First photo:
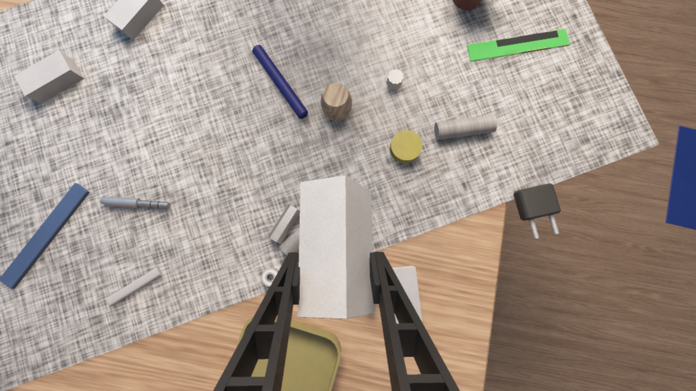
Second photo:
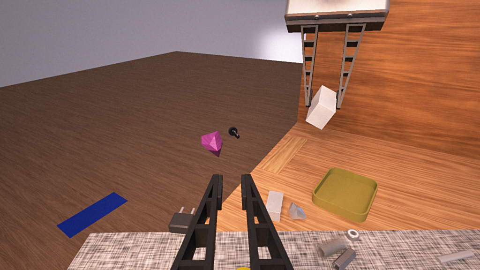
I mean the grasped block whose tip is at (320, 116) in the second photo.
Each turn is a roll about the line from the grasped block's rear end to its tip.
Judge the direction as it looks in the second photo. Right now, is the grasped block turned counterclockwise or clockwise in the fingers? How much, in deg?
Clockwise, 28 degrees
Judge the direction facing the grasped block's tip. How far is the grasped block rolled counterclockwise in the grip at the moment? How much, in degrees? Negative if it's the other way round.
-28
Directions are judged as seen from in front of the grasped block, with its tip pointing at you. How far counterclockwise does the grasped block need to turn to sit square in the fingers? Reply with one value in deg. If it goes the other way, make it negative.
+28
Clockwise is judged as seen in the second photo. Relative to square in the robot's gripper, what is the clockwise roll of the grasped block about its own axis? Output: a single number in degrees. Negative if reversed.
+28
